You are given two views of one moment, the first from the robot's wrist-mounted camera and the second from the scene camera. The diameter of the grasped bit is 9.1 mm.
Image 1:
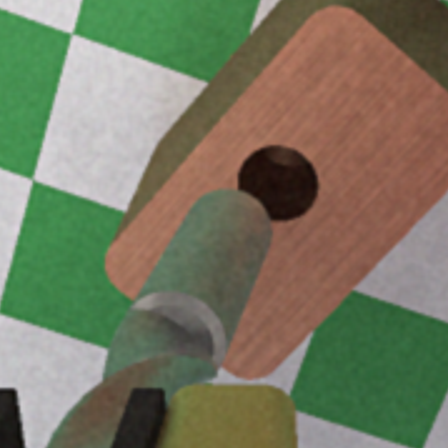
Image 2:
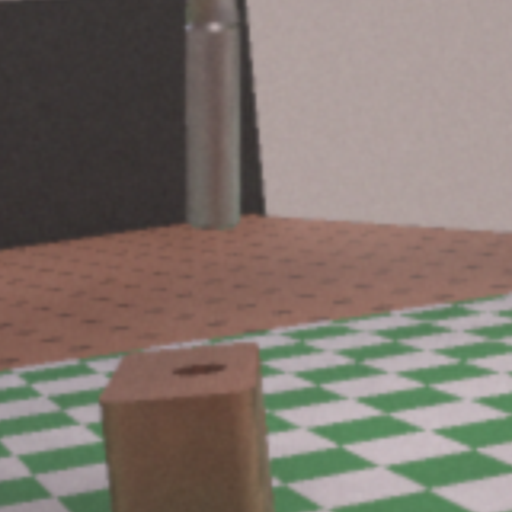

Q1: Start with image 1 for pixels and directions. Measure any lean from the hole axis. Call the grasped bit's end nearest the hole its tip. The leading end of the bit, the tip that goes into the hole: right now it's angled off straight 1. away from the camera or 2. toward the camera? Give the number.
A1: 1
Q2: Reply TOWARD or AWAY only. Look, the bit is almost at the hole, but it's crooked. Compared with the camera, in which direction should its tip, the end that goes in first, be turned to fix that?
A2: TOWARD
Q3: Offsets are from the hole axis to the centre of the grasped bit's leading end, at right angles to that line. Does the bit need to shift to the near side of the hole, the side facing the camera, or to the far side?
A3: far
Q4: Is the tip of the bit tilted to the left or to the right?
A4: The tip is tilted to the right.
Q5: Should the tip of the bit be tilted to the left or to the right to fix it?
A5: The tip should be tilted to the left.
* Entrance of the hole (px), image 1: (278, 184)
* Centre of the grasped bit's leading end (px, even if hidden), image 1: (229, 228)
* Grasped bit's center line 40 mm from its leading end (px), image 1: (158, 370)
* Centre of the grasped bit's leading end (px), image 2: (214, 226)
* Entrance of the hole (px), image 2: (199, 369)
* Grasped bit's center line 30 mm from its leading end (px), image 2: (212, 49)
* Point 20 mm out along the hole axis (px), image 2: (188, 256)
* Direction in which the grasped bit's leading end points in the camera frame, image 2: [0.01, 0.98, 0.20]
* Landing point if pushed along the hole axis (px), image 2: (228, 369)
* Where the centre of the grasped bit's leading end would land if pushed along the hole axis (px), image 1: (254, 146)
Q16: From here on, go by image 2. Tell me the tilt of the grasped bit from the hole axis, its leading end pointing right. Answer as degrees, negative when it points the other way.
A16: -5
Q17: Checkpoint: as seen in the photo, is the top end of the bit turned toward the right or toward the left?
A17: right
